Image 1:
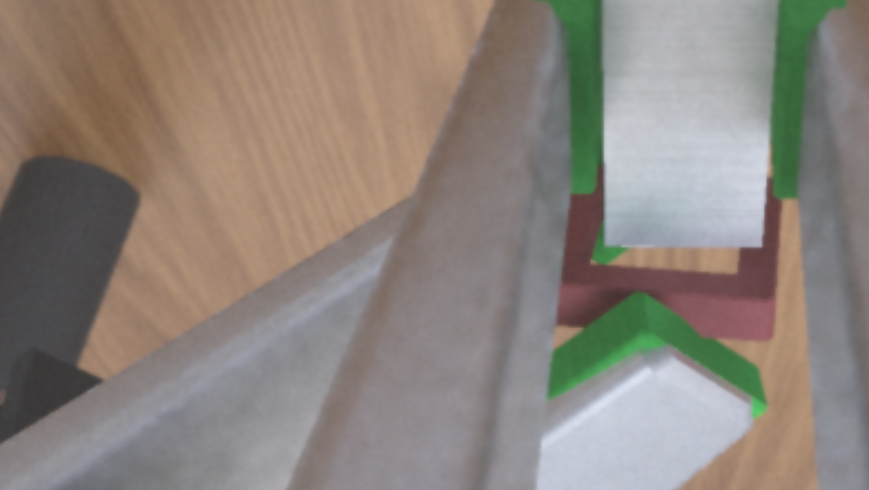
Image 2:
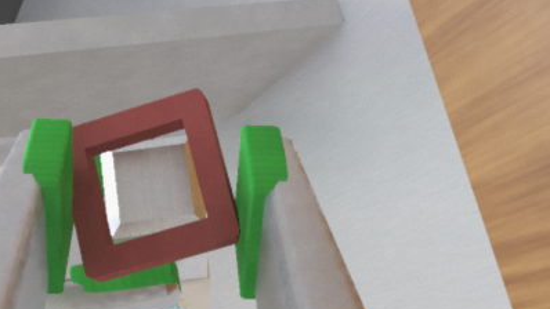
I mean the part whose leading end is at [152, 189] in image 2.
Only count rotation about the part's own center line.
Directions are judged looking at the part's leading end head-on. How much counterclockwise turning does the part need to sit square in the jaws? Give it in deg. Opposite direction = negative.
15

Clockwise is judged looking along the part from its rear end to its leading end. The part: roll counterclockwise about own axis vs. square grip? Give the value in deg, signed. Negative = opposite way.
15

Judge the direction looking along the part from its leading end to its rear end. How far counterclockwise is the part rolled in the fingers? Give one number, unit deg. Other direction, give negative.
-15

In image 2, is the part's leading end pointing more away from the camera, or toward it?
away
